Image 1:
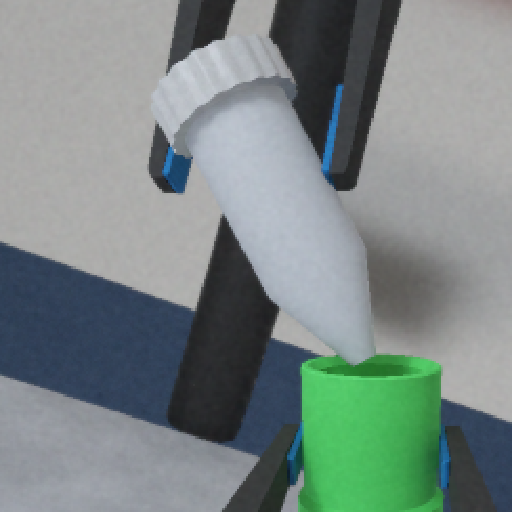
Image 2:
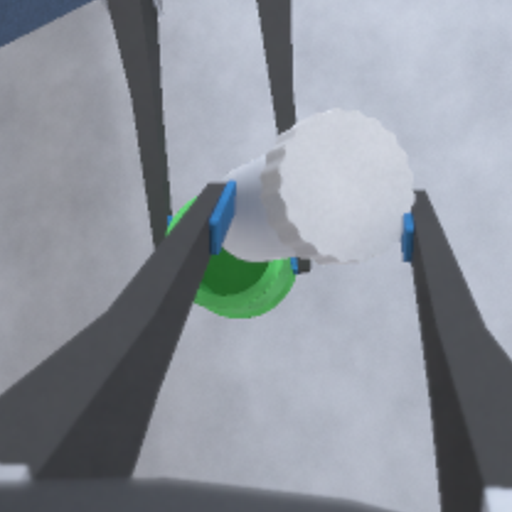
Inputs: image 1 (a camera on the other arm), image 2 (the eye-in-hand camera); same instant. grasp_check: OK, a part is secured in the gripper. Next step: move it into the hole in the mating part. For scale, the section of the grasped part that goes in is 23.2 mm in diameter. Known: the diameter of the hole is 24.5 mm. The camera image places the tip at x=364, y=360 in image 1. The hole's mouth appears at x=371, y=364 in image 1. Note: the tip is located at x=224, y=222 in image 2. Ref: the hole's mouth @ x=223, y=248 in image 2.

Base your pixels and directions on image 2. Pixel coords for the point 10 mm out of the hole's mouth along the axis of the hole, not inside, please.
x=217, y=243

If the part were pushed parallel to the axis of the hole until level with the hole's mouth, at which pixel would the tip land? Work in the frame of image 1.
x=363, y=369

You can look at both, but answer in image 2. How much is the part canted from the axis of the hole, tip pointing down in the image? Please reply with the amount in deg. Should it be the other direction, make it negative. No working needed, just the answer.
-1

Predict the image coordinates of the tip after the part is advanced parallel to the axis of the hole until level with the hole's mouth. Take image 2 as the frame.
x=226, y=223

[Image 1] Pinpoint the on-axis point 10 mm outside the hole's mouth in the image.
x=371, y=320

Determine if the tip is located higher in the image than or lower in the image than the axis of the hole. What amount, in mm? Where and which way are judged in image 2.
6.4 mm higher

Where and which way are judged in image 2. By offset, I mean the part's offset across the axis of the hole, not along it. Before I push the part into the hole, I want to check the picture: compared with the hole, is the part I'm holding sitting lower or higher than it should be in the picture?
higher

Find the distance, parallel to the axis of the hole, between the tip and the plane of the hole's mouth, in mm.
2.0 mm

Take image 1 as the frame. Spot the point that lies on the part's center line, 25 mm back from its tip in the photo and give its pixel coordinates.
x=308, y=256

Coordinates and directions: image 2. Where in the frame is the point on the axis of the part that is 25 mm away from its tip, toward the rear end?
x=263, y=210

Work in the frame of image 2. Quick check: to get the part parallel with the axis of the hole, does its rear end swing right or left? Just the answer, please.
Left

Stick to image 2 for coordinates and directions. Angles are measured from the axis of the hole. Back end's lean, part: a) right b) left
a

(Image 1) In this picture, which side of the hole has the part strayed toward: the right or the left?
It has strayed toward the left.

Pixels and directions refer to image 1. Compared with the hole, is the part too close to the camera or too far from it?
Too close
